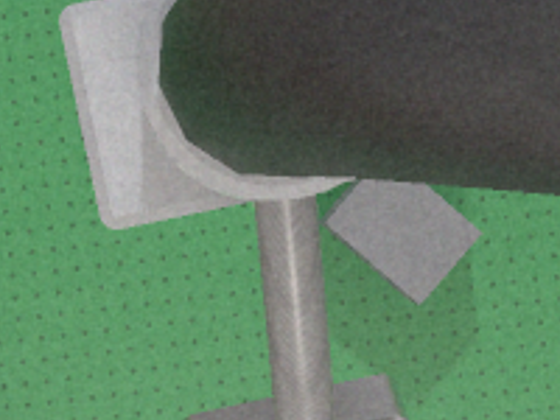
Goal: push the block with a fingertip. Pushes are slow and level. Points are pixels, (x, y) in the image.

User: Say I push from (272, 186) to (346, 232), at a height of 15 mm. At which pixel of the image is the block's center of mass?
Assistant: (398, 227)

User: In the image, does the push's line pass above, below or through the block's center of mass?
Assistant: Below it

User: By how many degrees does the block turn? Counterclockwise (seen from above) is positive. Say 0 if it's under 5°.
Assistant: 26
